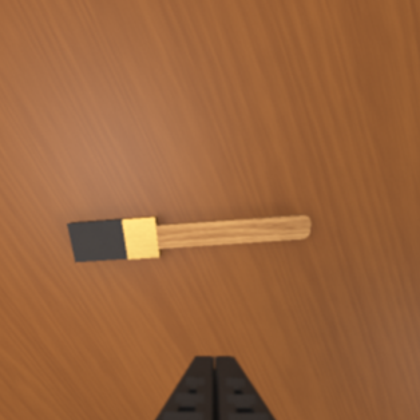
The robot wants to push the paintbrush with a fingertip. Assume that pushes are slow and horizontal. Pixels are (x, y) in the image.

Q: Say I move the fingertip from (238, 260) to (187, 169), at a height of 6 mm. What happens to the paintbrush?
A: It slides, and turns counterclockwise by about 40° (seen from above).
